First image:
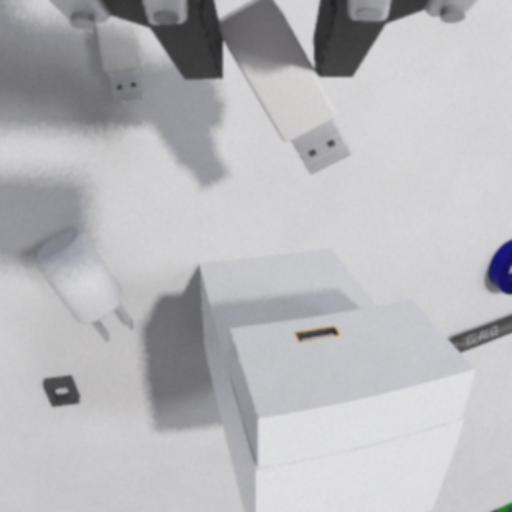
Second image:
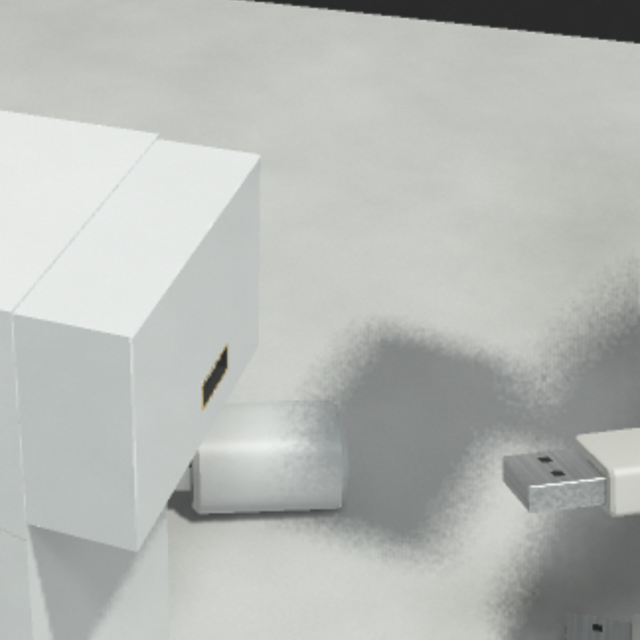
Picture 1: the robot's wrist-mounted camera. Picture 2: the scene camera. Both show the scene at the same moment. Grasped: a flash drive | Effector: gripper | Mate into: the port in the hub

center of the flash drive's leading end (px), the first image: (330, 162)
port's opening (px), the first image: (317, 334)
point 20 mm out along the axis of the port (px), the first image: (321, 274)
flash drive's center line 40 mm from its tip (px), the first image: (254, 28)
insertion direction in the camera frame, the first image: [0.01, 0.96, 0.28]
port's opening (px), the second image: (215, 376)
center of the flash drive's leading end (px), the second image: (515, 484)
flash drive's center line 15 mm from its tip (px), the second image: (610, 473)
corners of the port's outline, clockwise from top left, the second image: (226, 345), (226, 368), (202, 408), (202, 384)
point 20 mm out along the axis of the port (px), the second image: (332, 401)
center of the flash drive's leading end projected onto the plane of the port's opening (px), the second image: (208, 417)
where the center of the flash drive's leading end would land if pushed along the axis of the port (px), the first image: (321, 321)

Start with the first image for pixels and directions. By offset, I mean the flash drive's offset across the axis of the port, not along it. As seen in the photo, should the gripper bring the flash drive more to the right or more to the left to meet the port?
It should bring it more to the left.

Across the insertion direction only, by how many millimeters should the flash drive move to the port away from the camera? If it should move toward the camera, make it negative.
-6.8 mm

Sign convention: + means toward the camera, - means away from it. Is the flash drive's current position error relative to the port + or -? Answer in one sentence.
The error is -.

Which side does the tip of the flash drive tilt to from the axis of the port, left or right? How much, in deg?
right, 27°

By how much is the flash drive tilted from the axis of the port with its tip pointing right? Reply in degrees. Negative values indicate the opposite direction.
27

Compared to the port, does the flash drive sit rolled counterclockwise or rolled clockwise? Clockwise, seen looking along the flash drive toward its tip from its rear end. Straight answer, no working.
clockwise

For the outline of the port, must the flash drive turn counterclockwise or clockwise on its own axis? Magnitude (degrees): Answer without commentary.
counterclockwise, 14°

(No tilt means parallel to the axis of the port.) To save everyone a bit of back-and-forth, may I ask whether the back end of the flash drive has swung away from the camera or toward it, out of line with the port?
Toward

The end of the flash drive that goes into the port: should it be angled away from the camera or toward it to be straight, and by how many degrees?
Toward the camera, 13°
